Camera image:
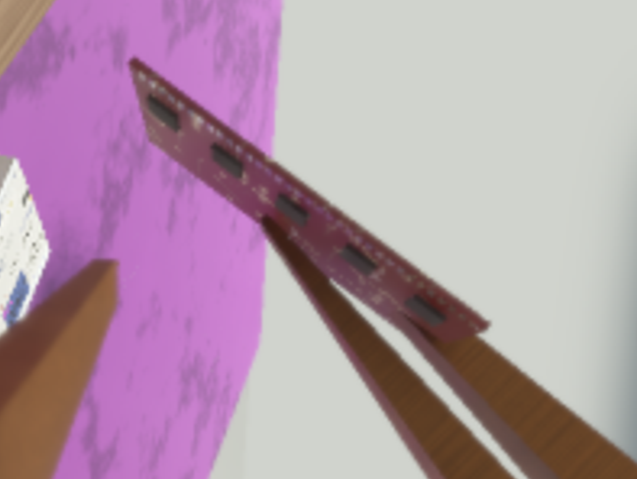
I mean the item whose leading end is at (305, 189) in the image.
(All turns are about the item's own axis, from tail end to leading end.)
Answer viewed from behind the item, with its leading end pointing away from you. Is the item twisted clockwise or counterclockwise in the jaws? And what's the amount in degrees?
clockwise, 11 degrees
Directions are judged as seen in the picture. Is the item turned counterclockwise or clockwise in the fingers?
counterclockwise
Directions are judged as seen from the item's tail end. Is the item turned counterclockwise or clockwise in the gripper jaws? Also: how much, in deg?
clockwise, 11 degrees
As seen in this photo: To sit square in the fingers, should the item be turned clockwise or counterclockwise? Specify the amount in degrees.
clockwise, 11 degrees
